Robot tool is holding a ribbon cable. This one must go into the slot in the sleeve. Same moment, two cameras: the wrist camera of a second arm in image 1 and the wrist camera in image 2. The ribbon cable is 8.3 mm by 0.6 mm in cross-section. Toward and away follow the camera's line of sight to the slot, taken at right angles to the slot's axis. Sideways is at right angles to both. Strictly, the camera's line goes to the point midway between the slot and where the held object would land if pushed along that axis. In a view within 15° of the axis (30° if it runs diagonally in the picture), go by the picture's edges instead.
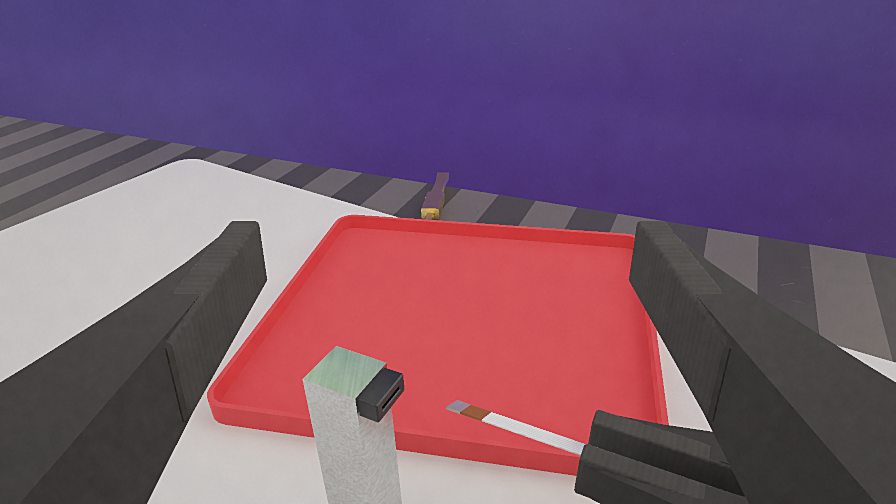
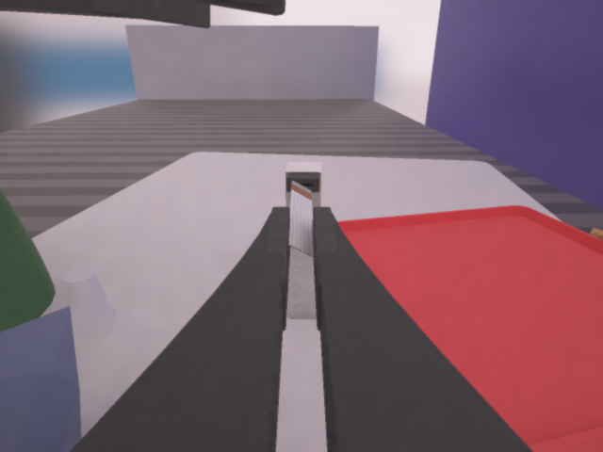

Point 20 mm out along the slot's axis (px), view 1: [455, 420]
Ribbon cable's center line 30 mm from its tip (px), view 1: [561, 442]
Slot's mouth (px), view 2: [302, 185]
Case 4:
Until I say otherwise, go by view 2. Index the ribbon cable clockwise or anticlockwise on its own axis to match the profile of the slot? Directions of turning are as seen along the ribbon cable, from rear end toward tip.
Anticlockwise
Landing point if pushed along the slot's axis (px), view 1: [390, 382]
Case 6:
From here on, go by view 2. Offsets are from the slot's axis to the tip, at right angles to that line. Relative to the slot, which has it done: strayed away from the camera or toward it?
toward
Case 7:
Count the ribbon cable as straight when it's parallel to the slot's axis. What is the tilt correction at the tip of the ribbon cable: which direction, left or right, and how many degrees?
Right, 2°
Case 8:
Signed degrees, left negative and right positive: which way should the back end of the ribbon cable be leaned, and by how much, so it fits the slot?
-2°
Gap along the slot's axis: 19.0 mm
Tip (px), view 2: [301, 186]
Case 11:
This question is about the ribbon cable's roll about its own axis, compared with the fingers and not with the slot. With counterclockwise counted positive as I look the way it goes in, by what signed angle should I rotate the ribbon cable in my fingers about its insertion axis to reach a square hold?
30°
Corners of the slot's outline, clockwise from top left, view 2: [292, 183], [313, 183], [313, 186], [292, 186]
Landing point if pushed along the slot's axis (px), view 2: [303, 172]
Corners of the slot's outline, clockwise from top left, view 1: [399, 385], [400, 389], [383, 410], [382, 406]
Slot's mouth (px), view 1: [391, 397]
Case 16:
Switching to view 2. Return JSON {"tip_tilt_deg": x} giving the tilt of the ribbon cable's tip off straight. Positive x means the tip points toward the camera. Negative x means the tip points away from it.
{"tip_tilt_deg": 2}
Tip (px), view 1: [451, 404]
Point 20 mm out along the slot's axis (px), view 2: [301, 200]
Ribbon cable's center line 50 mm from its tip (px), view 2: [301, 250]
